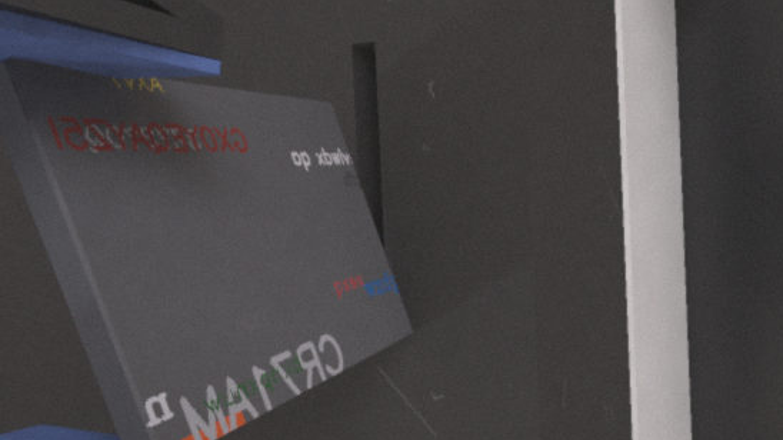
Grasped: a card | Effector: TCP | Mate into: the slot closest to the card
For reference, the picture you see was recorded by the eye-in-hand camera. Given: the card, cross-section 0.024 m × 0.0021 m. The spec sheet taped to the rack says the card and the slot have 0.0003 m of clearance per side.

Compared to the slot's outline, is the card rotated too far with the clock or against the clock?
against
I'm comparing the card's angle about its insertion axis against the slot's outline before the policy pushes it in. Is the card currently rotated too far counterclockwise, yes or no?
Yes.
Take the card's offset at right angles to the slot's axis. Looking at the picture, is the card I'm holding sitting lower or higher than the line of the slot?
lower
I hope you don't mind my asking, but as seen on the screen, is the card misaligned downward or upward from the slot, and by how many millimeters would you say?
Downward, 6 mm
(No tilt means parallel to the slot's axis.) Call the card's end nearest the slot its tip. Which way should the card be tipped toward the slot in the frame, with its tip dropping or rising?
dropping
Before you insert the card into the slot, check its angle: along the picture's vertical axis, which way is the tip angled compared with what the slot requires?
Up
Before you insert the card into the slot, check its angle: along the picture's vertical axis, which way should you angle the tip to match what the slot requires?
Down
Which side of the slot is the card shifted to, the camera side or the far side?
The camera side, 1 mm.
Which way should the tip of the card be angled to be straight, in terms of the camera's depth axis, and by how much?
Toward the camera, 9°
